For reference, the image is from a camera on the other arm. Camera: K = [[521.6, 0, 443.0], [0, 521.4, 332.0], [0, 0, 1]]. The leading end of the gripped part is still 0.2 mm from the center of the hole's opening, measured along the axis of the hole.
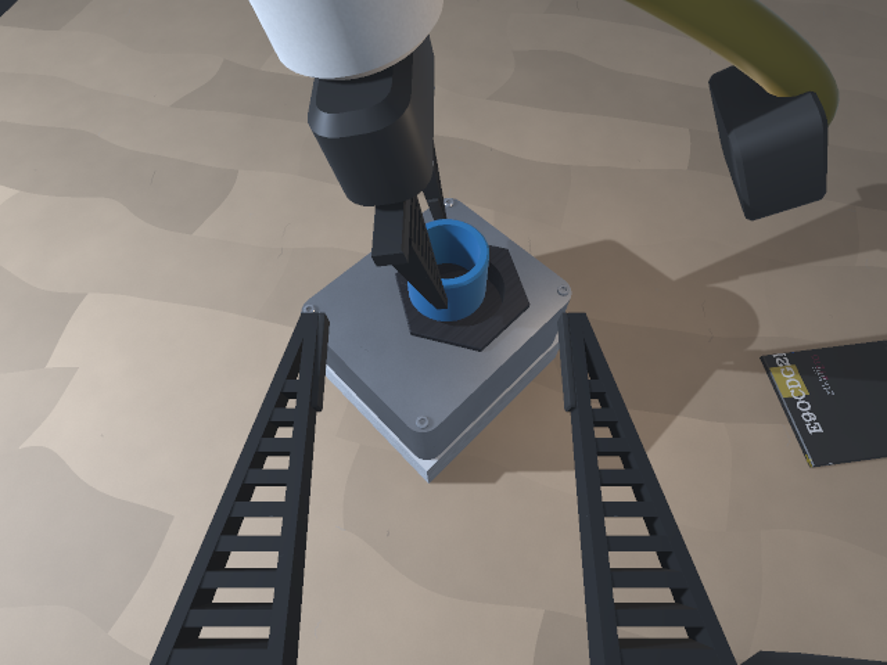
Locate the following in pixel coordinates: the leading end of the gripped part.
(446, 287)
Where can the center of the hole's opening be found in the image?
(461, 288)
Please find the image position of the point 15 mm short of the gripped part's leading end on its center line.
(446, 269)
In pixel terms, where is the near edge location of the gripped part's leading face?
(446, 321)
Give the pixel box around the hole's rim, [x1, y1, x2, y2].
[418, 253, 504, 326]
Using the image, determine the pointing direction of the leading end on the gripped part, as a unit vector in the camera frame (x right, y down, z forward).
[0.01, 0.47, 0.88]
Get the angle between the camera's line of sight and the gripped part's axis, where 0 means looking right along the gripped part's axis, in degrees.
33
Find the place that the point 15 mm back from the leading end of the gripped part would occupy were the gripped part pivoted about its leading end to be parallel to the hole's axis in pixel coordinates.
(446, 269)
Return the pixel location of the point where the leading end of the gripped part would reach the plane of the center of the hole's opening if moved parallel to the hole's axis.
(446, 288)
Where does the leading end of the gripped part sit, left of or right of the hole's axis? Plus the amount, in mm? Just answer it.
7 mm left
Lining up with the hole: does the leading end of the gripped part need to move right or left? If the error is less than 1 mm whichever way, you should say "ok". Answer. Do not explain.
Right
